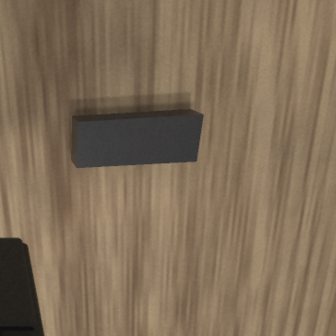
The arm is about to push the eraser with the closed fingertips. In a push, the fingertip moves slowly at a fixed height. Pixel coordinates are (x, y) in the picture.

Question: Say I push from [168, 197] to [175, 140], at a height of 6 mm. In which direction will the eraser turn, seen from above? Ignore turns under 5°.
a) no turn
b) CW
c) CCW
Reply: c
